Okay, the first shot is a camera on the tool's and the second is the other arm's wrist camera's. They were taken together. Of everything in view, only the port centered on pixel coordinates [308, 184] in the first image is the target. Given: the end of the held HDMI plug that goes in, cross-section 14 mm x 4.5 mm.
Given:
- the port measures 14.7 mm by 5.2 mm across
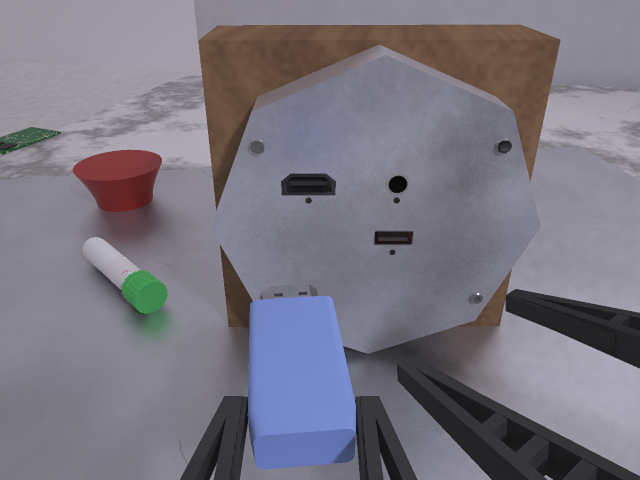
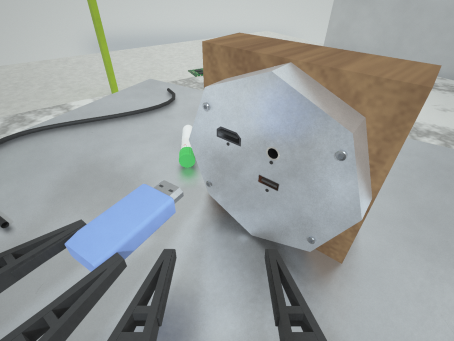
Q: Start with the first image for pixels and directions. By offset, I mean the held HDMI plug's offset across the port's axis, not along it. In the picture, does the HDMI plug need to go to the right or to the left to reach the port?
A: It needs to go to the right.
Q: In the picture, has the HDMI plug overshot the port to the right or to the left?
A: It has overshot to the left.
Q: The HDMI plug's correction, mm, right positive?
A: 3.5 mm
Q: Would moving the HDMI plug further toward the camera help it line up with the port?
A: Yes
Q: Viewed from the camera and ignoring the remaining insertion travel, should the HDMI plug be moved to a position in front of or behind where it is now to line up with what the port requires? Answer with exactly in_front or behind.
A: in_front
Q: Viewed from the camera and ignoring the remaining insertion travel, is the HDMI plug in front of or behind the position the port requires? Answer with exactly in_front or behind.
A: behind
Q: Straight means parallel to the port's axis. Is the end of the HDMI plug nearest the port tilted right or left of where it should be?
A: left
